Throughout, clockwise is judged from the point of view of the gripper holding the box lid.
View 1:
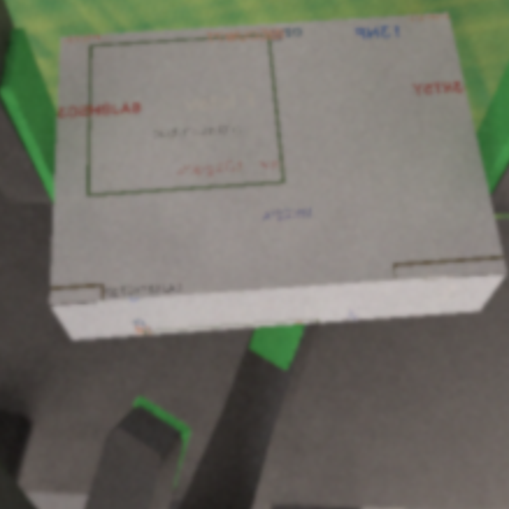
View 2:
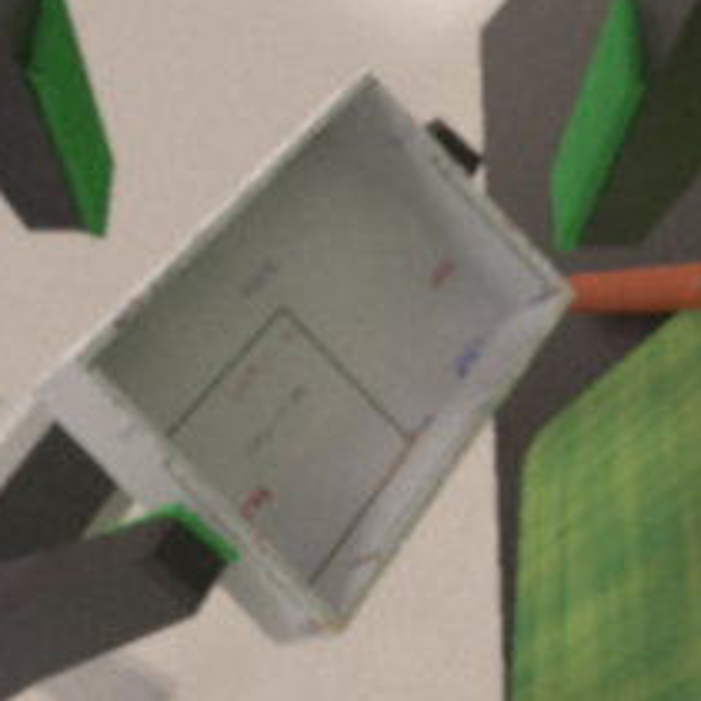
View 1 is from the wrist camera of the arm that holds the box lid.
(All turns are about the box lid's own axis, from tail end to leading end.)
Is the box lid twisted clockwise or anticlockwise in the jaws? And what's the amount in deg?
Anticlockwise, 6°

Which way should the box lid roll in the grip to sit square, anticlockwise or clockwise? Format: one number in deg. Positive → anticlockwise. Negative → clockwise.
-6
